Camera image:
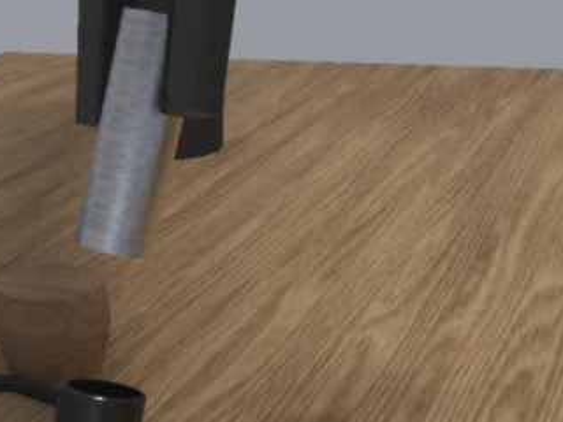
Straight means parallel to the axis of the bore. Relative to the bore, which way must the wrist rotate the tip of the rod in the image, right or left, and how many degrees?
Right, 3 degrees
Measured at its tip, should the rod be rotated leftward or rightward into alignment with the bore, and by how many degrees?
Rightward, 3°
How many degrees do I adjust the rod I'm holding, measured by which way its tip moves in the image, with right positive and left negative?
3°
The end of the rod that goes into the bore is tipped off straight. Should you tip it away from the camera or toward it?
toward
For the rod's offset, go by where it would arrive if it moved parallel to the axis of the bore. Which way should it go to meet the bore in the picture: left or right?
Right
